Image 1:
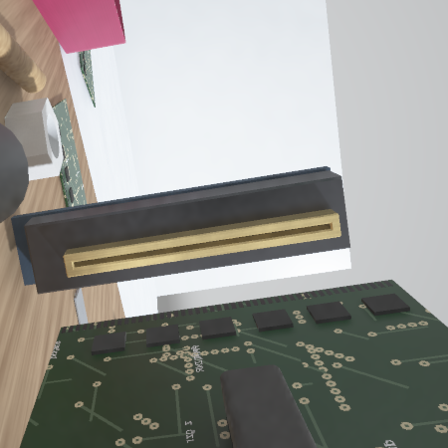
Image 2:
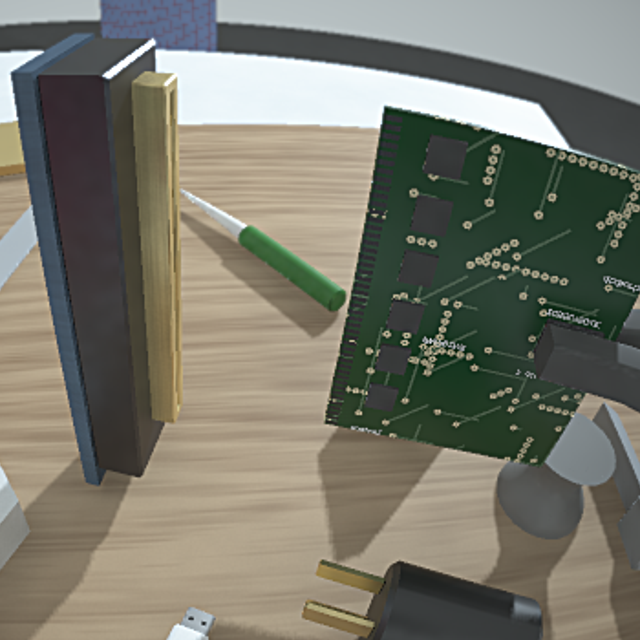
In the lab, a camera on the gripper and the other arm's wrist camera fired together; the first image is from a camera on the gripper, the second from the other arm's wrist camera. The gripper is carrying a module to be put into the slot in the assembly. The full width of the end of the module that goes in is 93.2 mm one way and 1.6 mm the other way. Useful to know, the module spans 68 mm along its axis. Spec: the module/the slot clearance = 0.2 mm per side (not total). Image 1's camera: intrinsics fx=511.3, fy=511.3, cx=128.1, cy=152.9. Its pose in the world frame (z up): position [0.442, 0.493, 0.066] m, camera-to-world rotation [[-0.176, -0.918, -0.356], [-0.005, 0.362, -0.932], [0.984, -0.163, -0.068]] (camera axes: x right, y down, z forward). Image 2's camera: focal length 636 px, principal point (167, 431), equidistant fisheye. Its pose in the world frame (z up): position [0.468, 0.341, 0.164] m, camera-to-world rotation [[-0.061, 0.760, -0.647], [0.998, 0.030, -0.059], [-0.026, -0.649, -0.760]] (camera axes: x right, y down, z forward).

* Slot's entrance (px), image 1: (200, 246)
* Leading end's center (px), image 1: (223, 306)
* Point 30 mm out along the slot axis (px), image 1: (209, 276)
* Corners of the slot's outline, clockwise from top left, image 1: (78, 261), (324, 224), (325, 230), (79, 267)
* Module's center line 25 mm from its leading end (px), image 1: (238, 354)
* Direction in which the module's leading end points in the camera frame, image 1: [0.04, -0.16, 0.99]
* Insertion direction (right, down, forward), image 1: [0.05, -0.13, 0.99]
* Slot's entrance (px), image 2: (176, 276)
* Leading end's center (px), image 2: (351, 291)
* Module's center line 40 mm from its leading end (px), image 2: (510, 324)
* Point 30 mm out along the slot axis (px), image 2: (298, 298)
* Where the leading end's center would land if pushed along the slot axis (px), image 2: (181, 259)
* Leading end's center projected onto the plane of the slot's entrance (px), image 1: (207, 257)

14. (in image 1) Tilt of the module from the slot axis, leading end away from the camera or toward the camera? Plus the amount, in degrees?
Toward, 2°

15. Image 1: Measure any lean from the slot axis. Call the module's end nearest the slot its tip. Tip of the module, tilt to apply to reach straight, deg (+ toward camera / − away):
-2°

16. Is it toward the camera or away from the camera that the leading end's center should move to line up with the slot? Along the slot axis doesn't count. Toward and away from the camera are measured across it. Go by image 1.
Toward

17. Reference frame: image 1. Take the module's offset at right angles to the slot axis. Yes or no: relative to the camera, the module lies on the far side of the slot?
Yes

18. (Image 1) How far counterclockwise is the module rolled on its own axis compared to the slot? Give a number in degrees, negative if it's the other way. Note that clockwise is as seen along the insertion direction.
0

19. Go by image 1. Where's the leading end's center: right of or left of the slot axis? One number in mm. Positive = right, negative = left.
1

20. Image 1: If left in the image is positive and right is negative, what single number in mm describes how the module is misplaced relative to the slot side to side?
-1 mm

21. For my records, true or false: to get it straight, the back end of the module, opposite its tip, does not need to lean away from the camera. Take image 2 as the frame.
True
